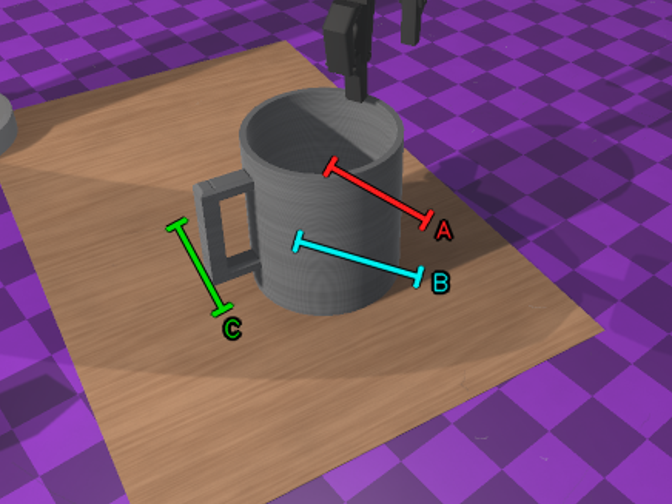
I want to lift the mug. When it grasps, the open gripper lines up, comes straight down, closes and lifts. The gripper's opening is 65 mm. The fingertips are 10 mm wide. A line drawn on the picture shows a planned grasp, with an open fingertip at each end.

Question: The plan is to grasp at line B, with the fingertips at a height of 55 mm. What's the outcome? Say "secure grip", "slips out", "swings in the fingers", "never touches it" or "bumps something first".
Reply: bumps something first
